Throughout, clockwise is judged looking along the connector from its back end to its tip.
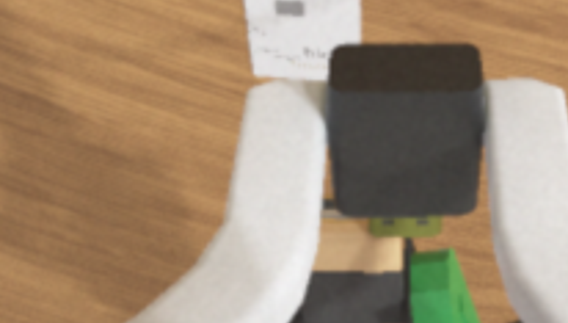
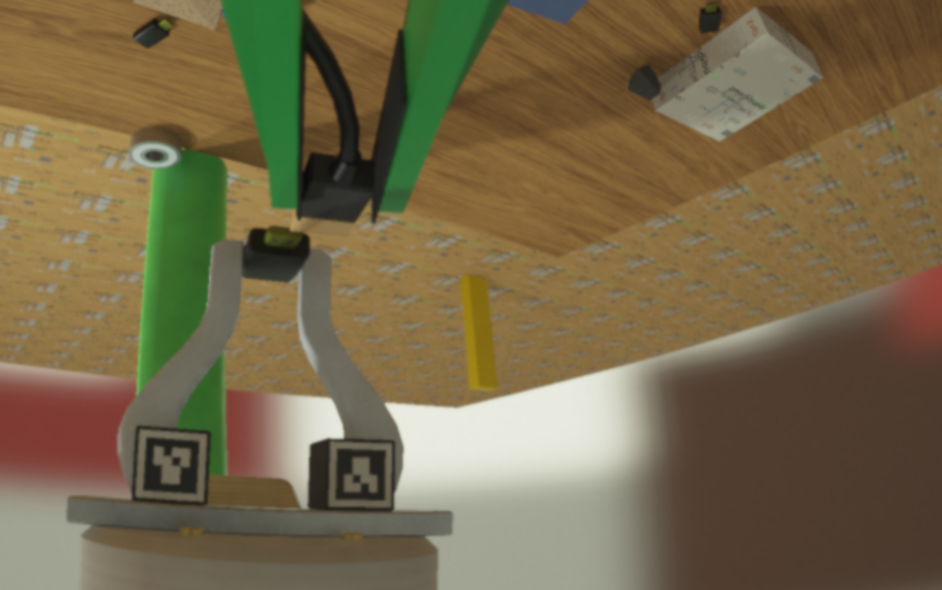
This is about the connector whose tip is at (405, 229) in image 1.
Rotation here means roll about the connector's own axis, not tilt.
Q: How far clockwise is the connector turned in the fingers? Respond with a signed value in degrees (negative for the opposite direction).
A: -1
